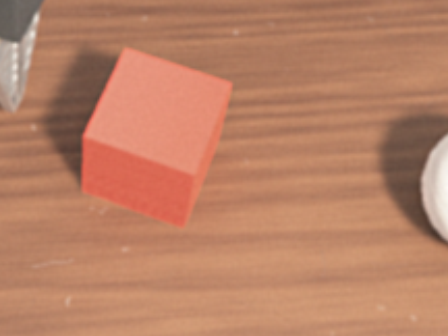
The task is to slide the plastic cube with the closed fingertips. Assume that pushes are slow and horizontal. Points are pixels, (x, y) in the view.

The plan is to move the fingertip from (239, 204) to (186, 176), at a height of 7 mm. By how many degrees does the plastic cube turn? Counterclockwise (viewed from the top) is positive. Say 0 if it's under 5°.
0
